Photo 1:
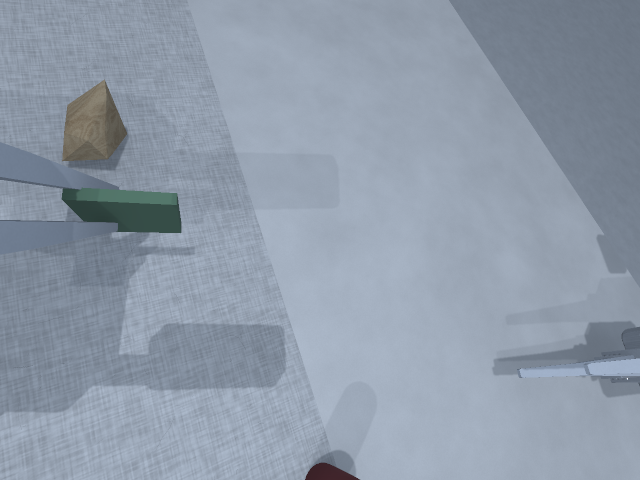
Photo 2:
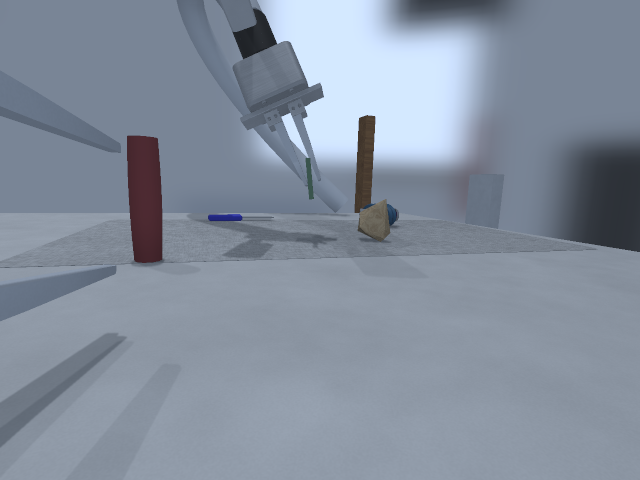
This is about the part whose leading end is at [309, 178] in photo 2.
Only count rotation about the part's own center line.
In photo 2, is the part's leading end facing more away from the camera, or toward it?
Toward
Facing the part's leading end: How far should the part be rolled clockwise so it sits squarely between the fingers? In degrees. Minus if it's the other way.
-17
